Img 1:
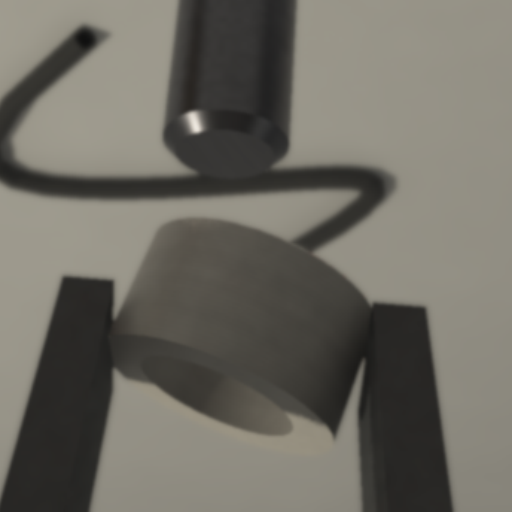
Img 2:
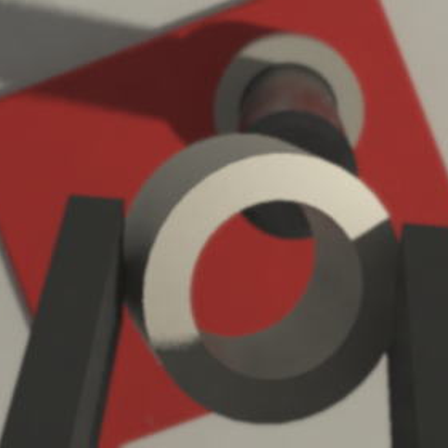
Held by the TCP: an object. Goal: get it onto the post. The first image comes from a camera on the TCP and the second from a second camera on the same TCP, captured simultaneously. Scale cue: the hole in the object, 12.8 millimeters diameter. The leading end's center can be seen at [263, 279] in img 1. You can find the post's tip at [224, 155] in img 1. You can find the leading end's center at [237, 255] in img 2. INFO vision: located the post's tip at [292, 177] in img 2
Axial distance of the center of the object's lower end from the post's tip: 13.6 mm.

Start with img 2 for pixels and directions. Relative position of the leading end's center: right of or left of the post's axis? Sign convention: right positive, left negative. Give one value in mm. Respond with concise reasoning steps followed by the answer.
Leading end at [237, 255], post at [292, 177]
Gap along the axis ≈ 13.6 mm
Pushed straight on, it lands at [242, 221]
Its miss has a component of 50.1 px left
Scale that way ≈ 11.25 px/mm
Offset = 50.1 / 11.25 = 4.5 mm
Answer: -4.5
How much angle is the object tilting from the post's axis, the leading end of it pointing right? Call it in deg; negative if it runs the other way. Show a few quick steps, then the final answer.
Leading end at [237, 255]
10 mm back along its center line: [275, 287]
If it were straight, that would be at [232, 287]
The difference has a component of 42.5 px right
At about 14.11 px/mm, that's 42.5 / 14.11 = 3.0 mm
Its rear end leans asin(3.0 / 10) = 17° that way, so its leading end points left
Answer: -17
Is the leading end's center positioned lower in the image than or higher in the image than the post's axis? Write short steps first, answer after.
Leading end at [237, 255], post at [292, 177]
Gap along the axis ≈ 13.6 mm
Pushed straight on, it lands at [242, 221]
Its miss has a component of 44.6 px down in the image
Scale that way ≈ 11.19 px/mm
Offset = 44.6 / 11.19 = 4.0 mm
Answer: Lower
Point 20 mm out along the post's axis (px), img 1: [206, 368]
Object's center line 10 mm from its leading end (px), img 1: [217, 391]
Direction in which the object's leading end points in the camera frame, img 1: [0.40, -0.79, 0.47]
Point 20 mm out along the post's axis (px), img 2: [295, 222]
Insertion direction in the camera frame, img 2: [0.08, -0.02, 1.00]
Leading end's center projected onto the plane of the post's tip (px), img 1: [272, 135]
